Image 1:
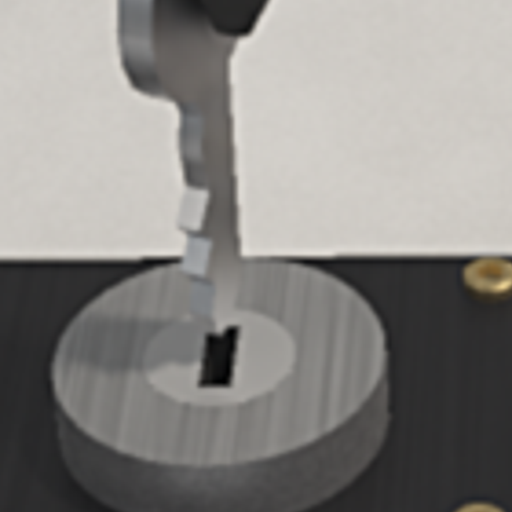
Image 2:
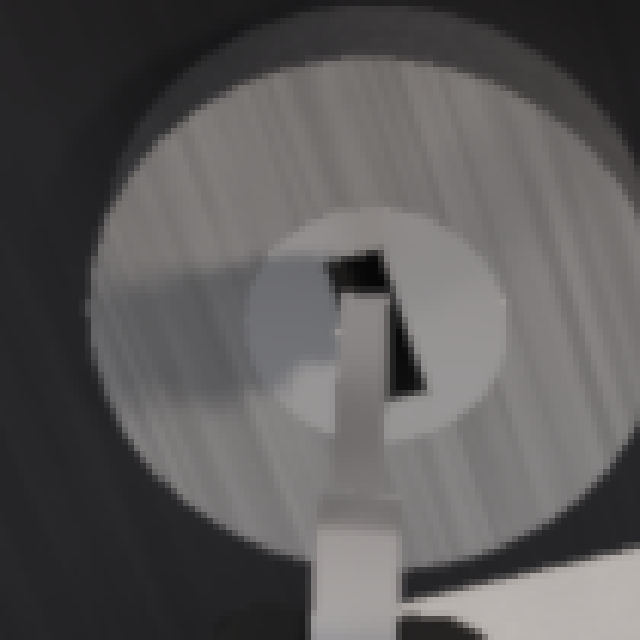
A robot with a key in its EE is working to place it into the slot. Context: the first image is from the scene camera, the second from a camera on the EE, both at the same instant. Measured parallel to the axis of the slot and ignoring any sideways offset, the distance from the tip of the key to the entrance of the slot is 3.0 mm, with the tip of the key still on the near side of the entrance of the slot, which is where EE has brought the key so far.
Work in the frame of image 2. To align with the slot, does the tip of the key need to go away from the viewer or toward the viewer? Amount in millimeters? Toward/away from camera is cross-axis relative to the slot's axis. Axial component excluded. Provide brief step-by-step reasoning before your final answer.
Image 2: tip at (362, 339), slot at (376, 327)
Image 1: tip at (213, 324), slot at (219, 356)
Let g be the gap along the axis, d the offset away from image 2's camera, and s the offset to the right in image 2
s ≈ -0.7 mm
In image 2 it looks 0.7 mm out along the axis: 0.47 g + 0.88 d = 0.7
In image 1 it looks 3.0 mm out along the axis: 0.79 g - 0.53 d - 0.29 s = 3.0
Solving: g = 3.0 mm, d = -0.8 mm
So: 0.8 mm away
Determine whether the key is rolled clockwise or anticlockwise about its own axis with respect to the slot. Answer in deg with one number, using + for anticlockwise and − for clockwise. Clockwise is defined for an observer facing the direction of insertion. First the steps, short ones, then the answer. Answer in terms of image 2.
Across its tip, its midline runs from (339, 337) to (384, 340)
Matched to the slot, that would run from (340, 344) to (383, 333)
So it's rolled about 20° clockwise
So: -20
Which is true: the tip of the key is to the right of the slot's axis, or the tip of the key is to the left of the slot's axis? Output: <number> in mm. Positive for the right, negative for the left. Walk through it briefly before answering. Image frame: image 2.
Tip at (362, 339), slot at (376, 327)
Gap along the axis ≈ 3.0 mm
Pushed straight in, it lands at (363, 313)
Its miss has a component of 13.6 px to the left
Scale that way ≈ 18.26 px/mm
Offset = 13.6 / 18.26 = 0.7 mm
So: -0.7
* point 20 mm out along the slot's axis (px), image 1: (204, 181)
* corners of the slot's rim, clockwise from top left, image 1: (206, 326), (240, 326), (231, 387), (197, 387)
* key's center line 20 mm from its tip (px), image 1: (202, 147)
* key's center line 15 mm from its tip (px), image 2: (356, 479)
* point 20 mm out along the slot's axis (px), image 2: (364, 516)
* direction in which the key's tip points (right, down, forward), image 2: [-0.03, -0.57, 0.82]
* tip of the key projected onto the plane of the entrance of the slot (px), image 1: (215, 350)
